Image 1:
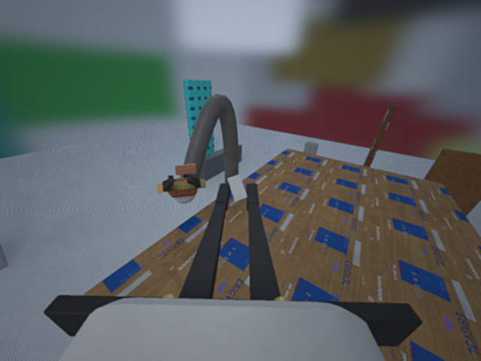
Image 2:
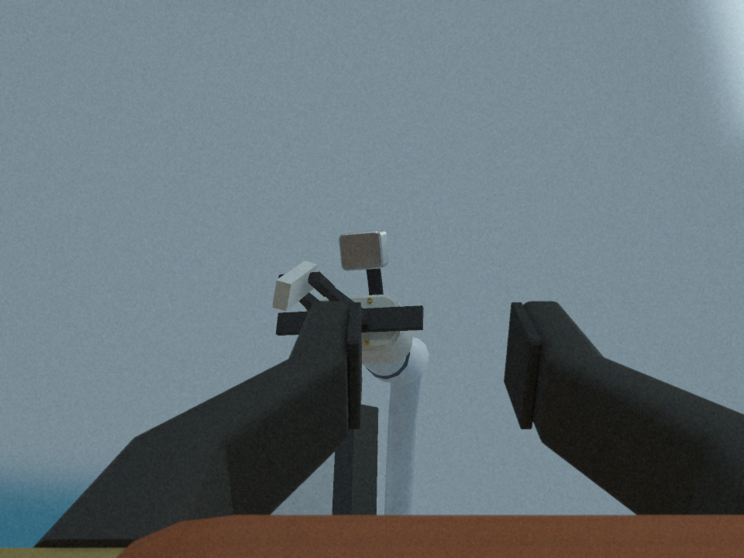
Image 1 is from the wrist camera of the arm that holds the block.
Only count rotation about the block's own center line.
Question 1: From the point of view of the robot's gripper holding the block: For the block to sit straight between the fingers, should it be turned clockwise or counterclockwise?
Clockwise
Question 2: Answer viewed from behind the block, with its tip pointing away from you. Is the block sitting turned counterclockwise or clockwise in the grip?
Counterclockwise
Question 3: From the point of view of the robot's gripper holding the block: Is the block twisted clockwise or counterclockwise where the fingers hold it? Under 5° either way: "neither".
Counterclockwise
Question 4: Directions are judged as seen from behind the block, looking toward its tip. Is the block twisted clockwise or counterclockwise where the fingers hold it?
Counterclockwise
